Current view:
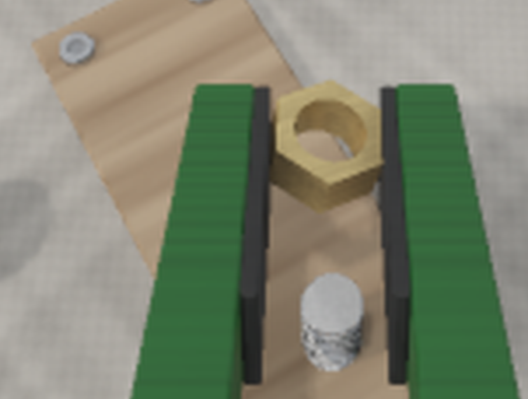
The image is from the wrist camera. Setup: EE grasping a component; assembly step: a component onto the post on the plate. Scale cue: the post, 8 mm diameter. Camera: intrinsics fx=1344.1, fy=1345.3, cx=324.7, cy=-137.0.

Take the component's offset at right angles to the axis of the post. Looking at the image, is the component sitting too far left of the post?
Yes
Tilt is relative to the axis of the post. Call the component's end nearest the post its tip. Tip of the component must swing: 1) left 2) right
2
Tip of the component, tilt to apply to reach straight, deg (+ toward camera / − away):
-9°
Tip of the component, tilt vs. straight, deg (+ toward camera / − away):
9°
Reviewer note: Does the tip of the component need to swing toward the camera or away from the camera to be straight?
The tip needs to swing 9° away from the camera.
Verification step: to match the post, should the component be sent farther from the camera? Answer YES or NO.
NO
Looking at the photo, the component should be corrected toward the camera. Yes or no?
Yes
